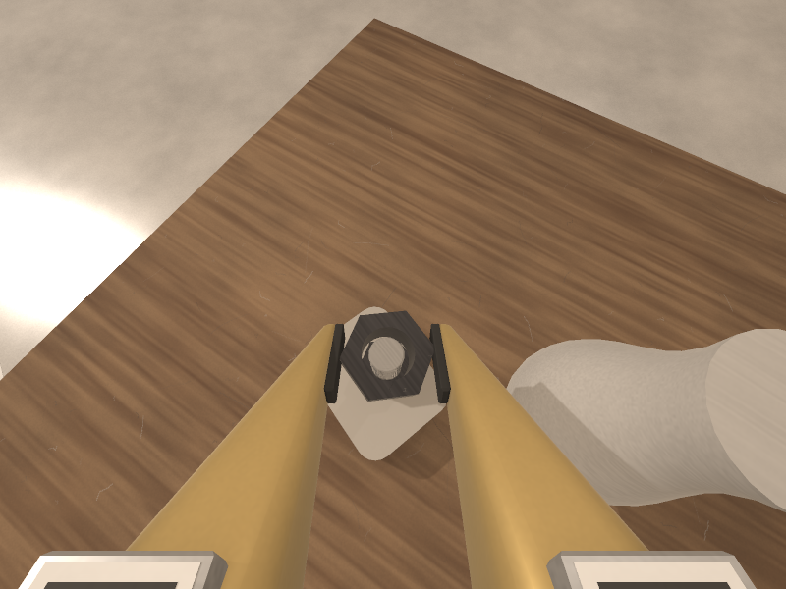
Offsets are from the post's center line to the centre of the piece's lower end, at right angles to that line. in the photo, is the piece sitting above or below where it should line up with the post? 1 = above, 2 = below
2
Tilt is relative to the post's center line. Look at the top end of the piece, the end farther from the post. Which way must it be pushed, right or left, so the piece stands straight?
Left
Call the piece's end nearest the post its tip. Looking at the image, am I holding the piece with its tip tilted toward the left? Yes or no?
Yes
